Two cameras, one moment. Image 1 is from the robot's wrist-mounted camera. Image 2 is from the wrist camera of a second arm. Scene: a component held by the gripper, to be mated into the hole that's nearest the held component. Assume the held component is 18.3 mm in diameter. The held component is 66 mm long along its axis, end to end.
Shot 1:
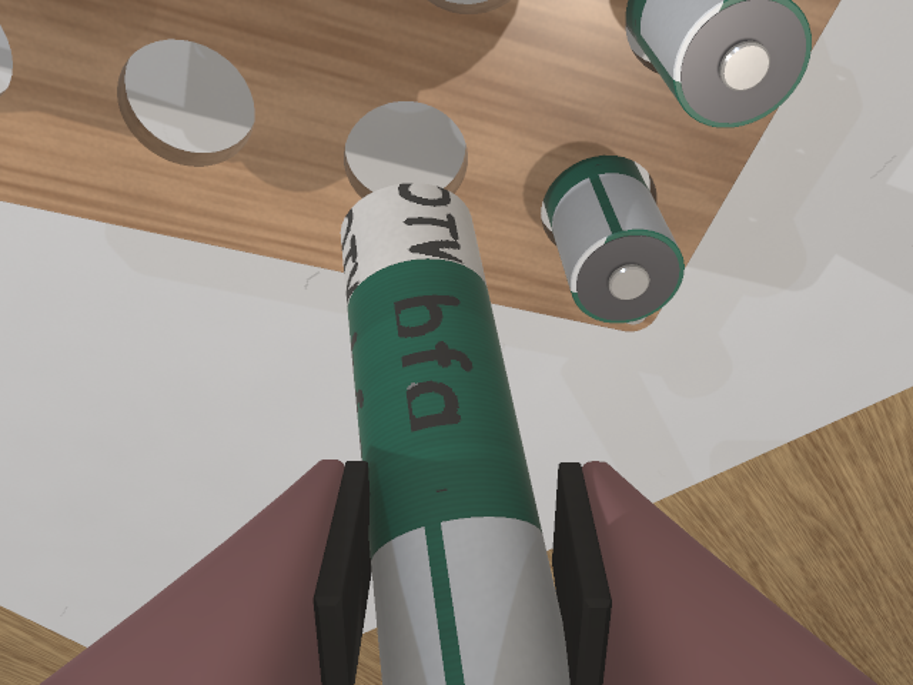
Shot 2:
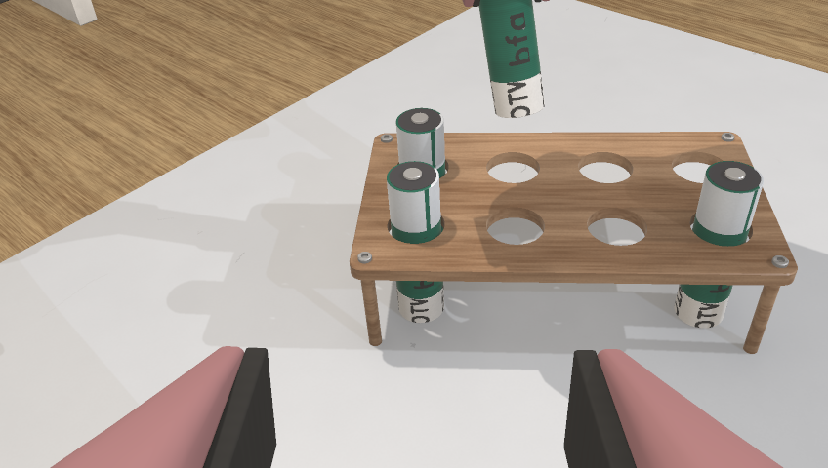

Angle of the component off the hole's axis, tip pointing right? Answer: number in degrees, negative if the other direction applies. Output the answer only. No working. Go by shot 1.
-5
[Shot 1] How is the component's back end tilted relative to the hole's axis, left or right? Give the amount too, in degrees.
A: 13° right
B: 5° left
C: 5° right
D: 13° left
C
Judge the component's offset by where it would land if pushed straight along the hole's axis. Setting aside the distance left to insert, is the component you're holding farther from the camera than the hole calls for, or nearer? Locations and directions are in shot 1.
Nearer
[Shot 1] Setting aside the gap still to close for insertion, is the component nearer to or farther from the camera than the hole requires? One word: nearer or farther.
nearer
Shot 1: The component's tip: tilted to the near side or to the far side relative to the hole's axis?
near side
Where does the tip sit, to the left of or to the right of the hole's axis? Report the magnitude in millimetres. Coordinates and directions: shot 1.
0.4 mm left
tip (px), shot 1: [406, 230]
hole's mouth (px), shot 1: [406, 160]
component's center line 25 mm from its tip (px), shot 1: [430, 380]
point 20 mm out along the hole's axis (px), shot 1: [409, 222]
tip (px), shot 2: [519, 109]
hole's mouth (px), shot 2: [513, 167]
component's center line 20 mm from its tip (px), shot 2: [512, 56]
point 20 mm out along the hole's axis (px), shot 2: [514, 124]
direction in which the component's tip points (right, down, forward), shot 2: [0.19, 0.88, 0.44]
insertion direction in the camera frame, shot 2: [0.05, 0.76, 0.65]
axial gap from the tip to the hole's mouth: 28.6 mm
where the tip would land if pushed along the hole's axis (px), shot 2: [517, 172]
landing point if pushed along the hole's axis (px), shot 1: [402, 138]
